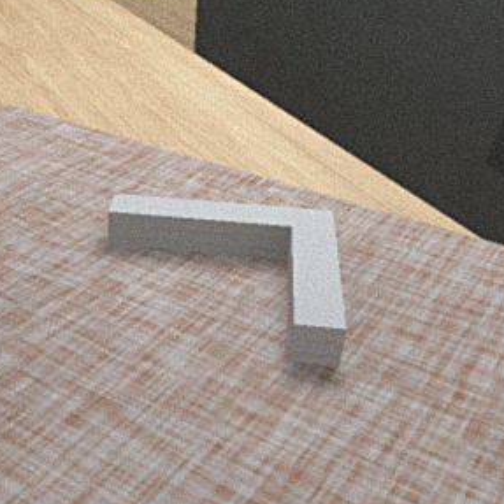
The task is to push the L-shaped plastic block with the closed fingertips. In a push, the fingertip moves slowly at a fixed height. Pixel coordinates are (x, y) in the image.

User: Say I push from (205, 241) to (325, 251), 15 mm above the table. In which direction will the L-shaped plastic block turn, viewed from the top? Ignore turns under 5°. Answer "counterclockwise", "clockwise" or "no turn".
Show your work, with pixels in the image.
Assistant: In the image, it goes mostly right.
The center of mass is at (257, 252). Projected to the push's height, it's at (257, 245).
The push's line passes through the center of mass.
Pushing right, through the center of mass, slides it with almost no turn.
Answer: no turn
